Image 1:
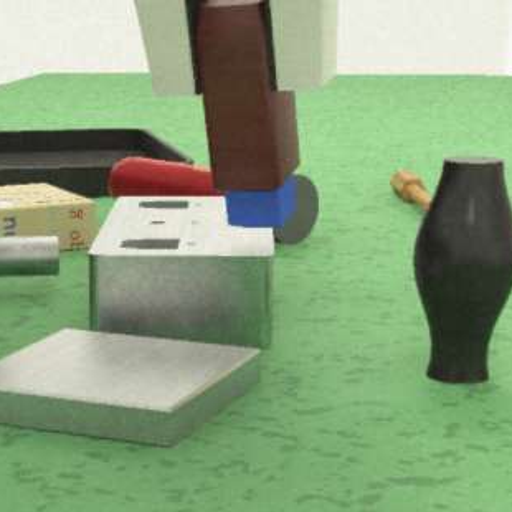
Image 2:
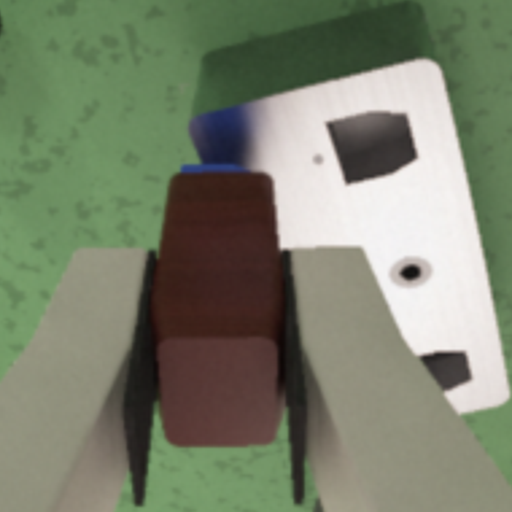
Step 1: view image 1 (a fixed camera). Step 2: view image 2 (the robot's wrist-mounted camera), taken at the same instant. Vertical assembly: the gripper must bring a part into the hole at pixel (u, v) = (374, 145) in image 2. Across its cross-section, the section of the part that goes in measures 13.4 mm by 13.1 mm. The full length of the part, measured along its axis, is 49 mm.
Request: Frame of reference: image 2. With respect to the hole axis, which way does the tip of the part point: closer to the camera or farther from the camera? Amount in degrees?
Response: 10.6 degrees farther
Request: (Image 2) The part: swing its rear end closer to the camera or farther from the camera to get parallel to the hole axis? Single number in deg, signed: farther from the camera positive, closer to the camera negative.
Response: 10.6
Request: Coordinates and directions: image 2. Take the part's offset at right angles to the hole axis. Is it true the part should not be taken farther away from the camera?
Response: Yes
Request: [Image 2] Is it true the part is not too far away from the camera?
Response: No
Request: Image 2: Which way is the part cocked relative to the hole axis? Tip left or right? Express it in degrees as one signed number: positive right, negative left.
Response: -4.0
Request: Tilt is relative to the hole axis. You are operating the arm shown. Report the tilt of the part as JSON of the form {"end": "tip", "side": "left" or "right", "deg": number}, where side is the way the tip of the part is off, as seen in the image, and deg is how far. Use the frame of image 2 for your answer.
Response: {"end": "tip", "side": "left", "deg": 4.0}
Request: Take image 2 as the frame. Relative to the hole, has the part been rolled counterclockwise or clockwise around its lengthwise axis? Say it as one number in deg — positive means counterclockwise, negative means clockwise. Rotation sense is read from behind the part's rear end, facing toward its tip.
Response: -17.0
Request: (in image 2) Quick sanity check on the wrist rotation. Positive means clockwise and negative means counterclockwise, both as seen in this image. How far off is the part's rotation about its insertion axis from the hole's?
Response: 17.0°
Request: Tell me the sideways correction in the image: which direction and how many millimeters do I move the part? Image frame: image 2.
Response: Right, 24.6 mm
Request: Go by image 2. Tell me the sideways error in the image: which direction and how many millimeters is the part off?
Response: Left, 24.6 mm
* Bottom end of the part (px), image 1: [261, 218]
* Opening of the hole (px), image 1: [150, 244]
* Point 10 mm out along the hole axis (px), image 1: [150, 200]
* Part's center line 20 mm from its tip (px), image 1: [252, 132]
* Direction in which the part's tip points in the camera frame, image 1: [0.14, 0.87, 0.47]
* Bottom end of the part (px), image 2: [223, 200]
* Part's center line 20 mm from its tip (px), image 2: [221, 264]
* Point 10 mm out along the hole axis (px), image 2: [378, 182]
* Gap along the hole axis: 6.1 mm
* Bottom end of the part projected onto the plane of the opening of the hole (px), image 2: [226, 177]
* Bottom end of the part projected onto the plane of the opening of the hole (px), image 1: [260, 245]
